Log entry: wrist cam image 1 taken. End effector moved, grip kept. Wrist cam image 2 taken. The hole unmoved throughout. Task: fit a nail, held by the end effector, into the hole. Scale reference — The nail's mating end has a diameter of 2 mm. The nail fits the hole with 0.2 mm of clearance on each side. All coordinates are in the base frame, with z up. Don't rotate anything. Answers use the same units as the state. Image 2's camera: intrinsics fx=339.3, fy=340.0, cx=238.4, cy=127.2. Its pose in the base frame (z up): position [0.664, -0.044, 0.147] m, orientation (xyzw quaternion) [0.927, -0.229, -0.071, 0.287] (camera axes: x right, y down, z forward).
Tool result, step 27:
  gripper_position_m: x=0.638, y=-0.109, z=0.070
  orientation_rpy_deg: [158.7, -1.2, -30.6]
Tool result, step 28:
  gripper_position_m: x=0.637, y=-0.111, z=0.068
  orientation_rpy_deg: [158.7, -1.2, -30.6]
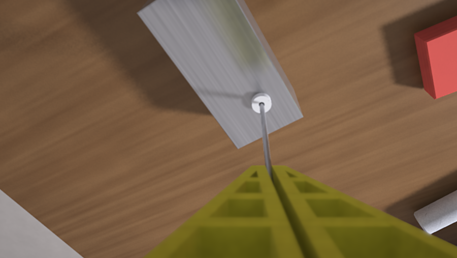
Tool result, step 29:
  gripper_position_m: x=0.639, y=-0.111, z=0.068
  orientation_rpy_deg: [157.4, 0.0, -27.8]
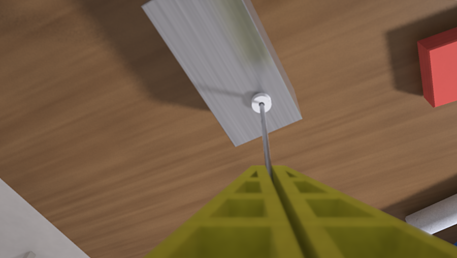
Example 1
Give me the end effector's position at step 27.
x=0.638, y=-0.109, z=0.070
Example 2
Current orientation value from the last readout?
[157.4, 0.0, -27.8]
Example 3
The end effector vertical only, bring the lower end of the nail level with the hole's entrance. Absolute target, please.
x=0.639, y=-0.111, z=0.068
